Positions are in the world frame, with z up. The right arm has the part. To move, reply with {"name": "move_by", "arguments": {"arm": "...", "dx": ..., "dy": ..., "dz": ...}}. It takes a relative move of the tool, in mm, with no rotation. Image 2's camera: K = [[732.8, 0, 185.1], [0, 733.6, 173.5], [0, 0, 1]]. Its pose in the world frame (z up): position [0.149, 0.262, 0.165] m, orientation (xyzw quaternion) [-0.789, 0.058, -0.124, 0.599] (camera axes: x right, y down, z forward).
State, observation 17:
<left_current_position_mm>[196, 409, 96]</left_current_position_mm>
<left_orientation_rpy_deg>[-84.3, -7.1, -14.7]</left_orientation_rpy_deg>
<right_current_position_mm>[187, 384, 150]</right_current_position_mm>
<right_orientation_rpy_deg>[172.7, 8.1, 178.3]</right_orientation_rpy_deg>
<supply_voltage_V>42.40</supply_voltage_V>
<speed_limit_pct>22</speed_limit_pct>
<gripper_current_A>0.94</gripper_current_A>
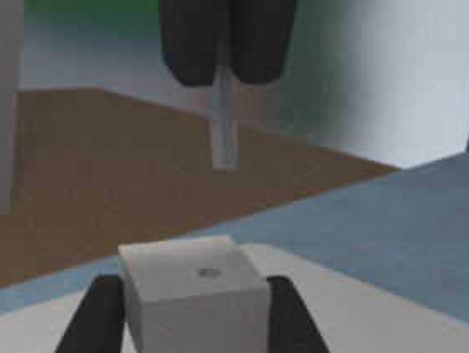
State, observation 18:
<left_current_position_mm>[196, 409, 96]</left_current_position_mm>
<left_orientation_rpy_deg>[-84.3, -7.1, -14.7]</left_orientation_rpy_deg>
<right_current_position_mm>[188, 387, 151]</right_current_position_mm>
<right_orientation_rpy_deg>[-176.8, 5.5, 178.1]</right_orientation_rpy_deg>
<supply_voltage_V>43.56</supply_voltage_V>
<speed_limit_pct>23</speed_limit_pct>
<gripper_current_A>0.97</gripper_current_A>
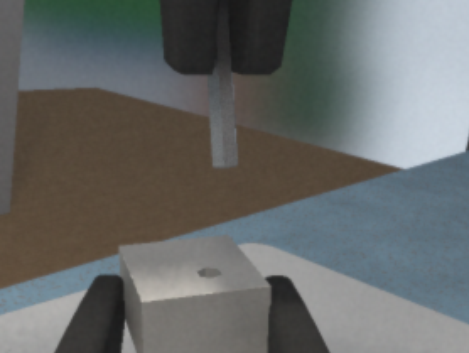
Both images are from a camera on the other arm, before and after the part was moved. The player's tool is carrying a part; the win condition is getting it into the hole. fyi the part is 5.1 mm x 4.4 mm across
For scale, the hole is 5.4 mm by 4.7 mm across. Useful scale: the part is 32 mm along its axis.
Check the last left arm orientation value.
[-84.3, -7.1, -14.7]
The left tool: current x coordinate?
196
